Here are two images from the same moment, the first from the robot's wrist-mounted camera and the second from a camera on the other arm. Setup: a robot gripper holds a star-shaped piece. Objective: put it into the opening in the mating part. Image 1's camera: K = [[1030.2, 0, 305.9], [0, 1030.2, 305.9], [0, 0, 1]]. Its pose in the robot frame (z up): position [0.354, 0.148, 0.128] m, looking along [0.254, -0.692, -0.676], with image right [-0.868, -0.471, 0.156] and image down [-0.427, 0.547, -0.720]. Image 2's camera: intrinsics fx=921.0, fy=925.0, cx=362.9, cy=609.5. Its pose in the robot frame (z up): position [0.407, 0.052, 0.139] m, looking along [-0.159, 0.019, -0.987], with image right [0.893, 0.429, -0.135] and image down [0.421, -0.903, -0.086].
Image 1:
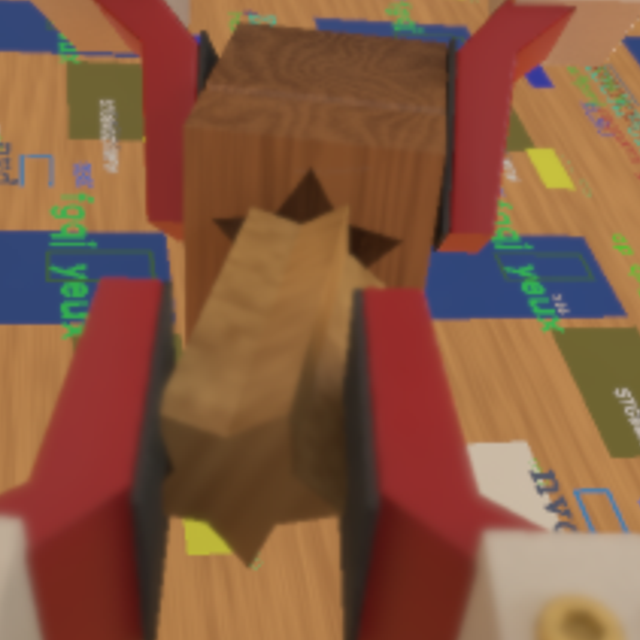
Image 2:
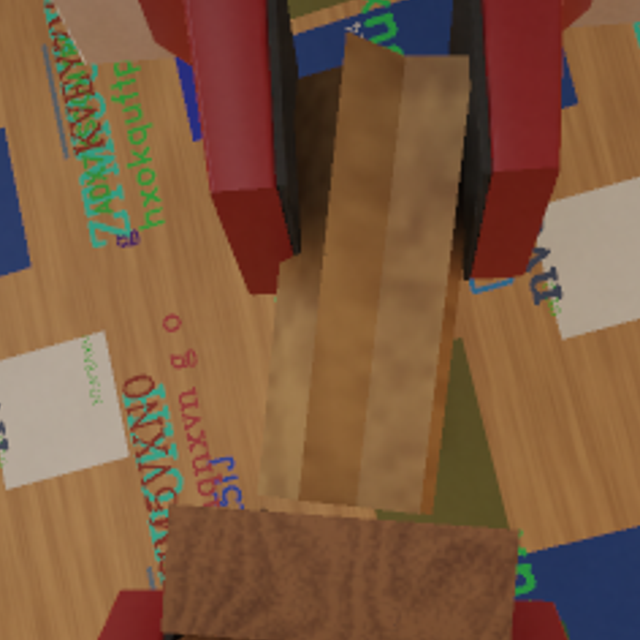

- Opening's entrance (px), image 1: [305, 257]
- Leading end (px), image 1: [306, 265]
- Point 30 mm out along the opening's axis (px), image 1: [266, 421]
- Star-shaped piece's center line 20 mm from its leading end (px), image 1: [275, 359]
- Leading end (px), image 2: [349, 505]
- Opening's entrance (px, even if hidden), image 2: [351, 522]
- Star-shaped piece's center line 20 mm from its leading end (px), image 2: [372, 296]
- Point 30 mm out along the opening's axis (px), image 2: [374, 209]
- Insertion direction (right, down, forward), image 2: [-0.07, 1.00, 0.07]
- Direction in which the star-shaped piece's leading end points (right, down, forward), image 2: [-0.11, 0.99, 0.12]
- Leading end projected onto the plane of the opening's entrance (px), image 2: [348, 522]
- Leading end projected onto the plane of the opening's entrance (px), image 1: [308, 258]
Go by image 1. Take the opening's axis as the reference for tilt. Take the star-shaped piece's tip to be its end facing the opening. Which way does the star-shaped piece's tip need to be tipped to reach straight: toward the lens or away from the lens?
Toward the lens, by 3°.
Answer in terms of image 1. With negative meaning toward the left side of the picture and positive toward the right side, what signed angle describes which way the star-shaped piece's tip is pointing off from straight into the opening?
+3°
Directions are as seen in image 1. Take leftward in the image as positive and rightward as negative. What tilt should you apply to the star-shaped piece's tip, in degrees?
3°
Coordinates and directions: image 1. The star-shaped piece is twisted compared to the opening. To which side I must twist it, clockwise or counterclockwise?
Counterclockwise
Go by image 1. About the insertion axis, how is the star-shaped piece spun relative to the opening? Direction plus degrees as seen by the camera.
CW 26°
